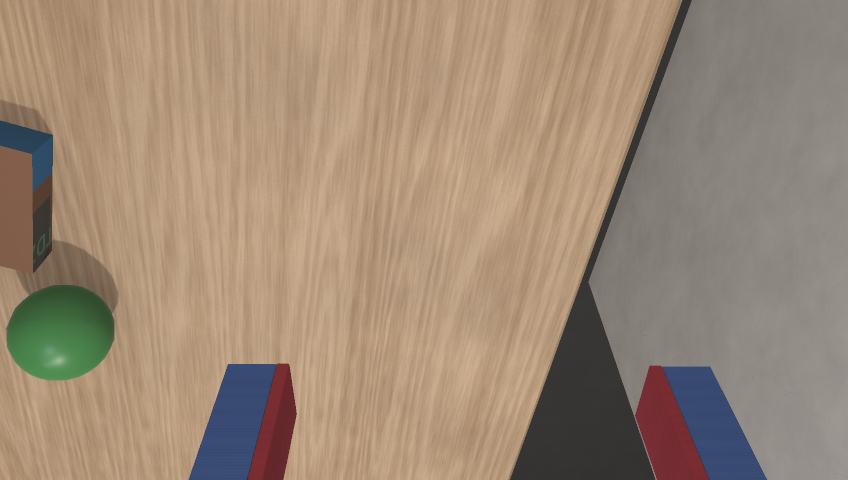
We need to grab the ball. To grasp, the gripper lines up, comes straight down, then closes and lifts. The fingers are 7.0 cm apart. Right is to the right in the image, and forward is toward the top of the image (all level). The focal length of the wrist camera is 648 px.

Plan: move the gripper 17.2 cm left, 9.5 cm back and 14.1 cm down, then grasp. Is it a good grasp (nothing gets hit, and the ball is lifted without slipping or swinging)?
Yes
